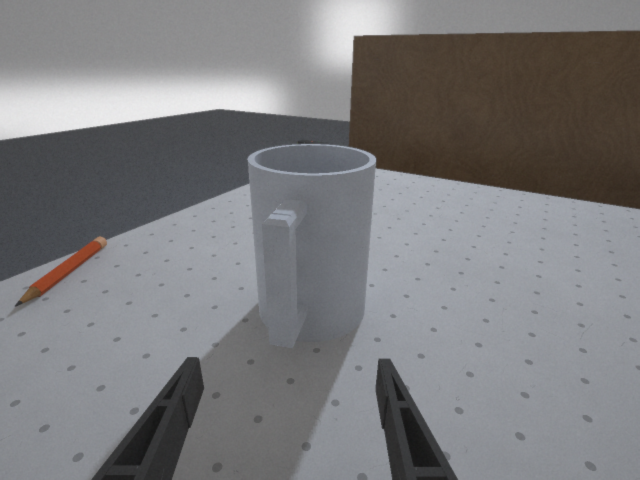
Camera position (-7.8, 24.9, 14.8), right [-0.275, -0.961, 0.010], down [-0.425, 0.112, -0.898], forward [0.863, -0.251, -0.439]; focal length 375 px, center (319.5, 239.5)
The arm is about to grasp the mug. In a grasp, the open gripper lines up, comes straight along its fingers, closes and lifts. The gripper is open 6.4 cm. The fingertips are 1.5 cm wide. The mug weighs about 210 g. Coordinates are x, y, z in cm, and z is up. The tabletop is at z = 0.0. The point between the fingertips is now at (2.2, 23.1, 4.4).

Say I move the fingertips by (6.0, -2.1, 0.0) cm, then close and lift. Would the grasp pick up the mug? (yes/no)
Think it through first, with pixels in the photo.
Open fingertips: (242, 279) and (366, 280)
Their height above the table: 4.4 cm
Way in: clear.
The fingers overlap it by 2.4 cm from their tips.
Width at the pads: 1.2 cm
Once gripped, the pads press on it head-on.
Weight: about 210 g
Center of mass: (309, 252)
The pads can hold that.
Answer: yes

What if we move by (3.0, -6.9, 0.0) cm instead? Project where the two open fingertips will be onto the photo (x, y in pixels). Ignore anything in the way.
(350, 298) and (483, 299)

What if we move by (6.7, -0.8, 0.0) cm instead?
(218, 276) and (339, 277)

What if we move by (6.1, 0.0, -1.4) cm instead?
(205, 307) and (327, 308)
